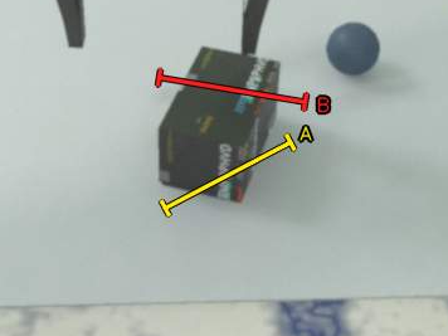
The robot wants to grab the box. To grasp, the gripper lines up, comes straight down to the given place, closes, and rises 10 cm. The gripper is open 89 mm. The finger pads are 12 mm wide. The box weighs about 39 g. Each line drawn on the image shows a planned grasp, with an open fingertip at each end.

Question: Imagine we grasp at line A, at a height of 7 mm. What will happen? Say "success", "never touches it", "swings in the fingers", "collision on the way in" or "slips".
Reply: slips
